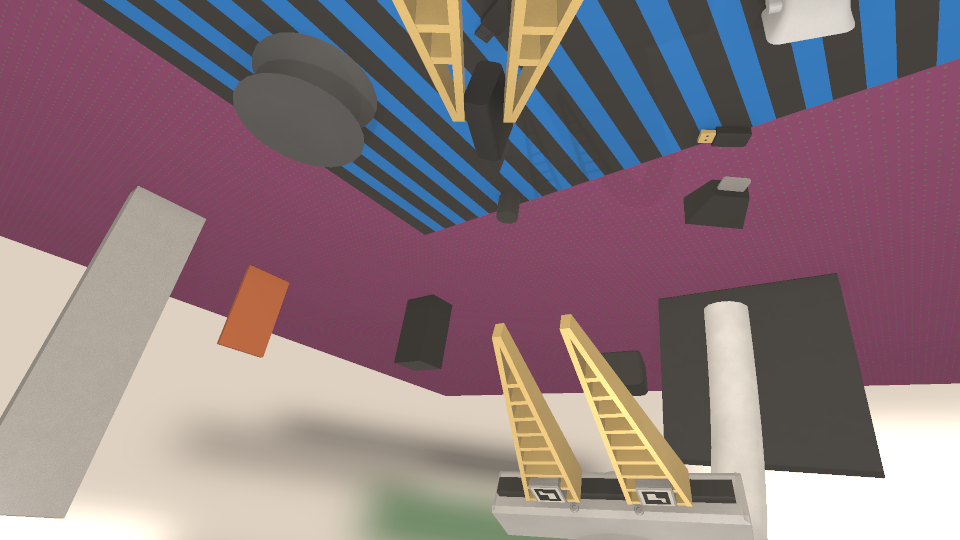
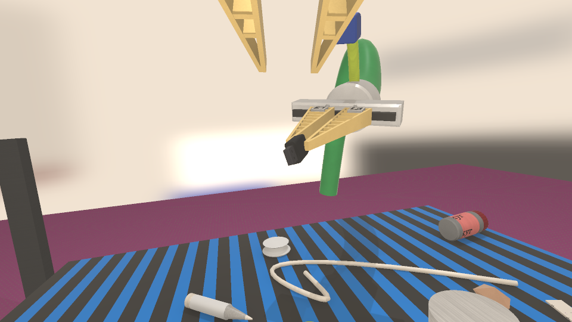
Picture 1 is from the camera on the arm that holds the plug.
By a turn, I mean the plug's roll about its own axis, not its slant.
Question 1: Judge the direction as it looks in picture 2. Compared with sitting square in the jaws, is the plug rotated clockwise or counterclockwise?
Counterclockwise

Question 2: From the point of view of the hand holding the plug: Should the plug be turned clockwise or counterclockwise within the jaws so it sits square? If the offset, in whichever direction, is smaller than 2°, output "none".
Counterclockwise

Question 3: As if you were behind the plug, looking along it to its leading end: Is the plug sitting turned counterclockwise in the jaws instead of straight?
No

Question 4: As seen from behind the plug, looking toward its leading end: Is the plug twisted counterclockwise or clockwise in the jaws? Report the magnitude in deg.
Clockwise, 18°
